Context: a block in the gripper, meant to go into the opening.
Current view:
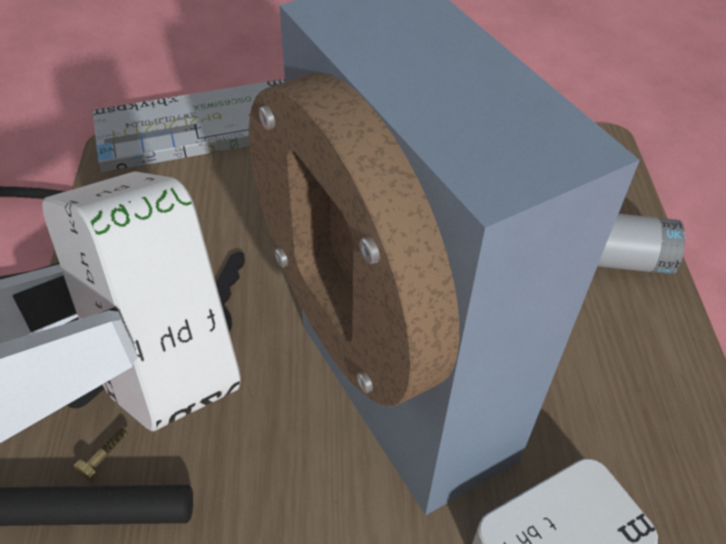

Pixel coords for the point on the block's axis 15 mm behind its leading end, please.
(129, 301)
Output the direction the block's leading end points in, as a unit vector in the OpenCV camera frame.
[0.78, -0.35, 0.53]
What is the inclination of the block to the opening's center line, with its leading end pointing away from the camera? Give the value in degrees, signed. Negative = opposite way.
13
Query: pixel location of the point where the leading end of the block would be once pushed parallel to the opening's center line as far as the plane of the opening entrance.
(330, 221)
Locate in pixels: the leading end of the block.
(185, 279)
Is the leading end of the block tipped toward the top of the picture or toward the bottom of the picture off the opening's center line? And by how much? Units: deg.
0°
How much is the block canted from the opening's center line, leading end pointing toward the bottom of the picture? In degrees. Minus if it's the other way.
0
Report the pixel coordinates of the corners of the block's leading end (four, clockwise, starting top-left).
(128, 171), (187, 181), (245, 393), (183, 356)
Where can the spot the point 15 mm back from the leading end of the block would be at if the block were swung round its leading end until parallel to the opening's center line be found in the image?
(127, 302)
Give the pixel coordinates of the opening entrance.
(320, 250)
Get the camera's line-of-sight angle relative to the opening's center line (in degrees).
73°
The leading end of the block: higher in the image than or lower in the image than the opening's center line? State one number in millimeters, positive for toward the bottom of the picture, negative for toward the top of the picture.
-6.6
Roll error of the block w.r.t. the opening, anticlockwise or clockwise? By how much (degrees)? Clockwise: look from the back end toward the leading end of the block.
anticlockwise, 32°
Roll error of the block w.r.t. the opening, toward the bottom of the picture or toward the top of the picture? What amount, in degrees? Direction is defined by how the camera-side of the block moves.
up, 32°
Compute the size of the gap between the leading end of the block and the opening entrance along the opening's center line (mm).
41.8 mm
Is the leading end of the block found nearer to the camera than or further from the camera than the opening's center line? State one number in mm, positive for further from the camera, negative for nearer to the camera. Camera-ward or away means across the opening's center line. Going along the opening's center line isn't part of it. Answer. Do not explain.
-19.2
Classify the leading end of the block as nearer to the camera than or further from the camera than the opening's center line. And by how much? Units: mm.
nearer, 19.2 mm
